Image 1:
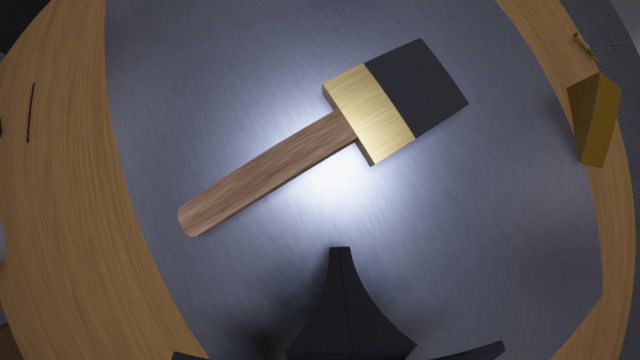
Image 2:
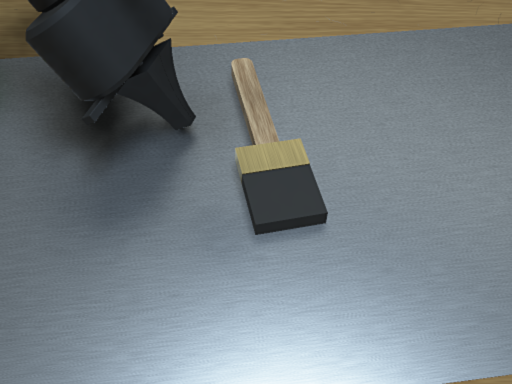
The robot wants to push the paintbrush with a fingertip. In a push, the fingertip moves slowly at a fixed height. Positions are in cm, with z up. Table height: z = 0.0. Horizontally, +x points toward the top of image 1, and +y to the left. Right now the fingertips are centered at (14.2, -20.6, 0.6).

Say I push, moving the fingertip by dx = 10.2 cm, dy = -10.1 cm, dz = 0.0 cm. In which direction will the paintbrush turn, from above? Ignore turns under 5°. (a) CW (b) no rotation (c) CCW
b
